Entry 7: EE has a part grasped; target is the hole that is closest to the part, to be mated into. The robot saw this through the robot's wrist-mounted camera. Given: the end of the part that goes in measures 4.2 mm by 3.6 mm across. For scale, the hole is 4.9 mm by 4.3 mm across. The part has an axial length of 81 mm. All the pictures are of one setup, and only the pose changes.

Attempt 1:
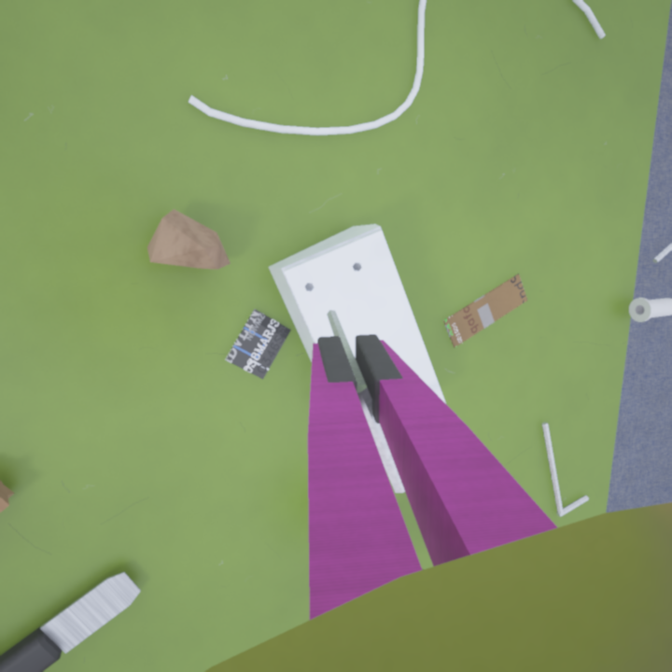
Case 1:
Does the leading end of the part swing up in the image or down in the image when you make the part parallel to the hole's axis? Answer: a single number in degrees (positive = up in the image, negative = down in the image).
0
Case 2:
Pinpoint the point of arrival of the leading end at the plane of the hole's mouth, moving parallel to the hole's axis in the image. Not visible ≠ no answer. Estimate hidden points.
[320, 283]

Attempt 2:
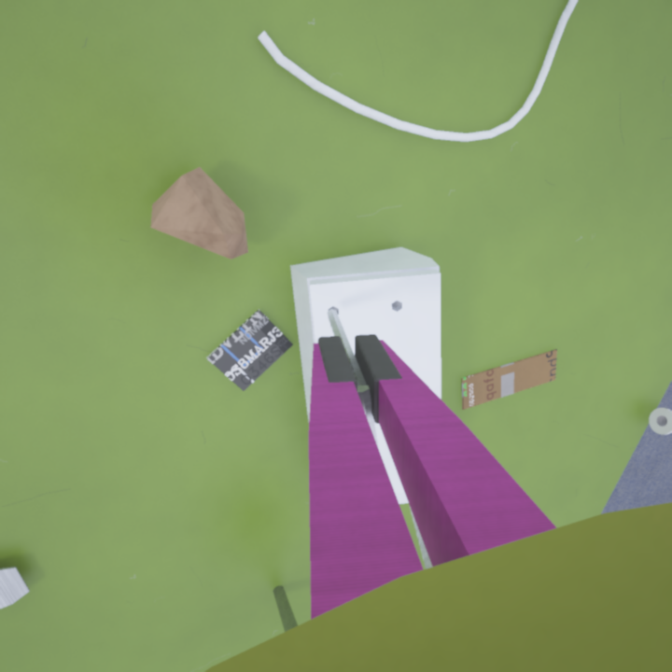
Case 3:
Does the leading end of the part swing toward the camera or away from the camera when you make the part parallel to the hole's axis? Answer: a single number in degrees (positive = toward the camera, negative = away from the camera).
5
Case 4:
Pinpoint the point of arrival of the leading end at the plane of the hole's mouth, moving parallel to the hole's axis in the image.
[331, 305]
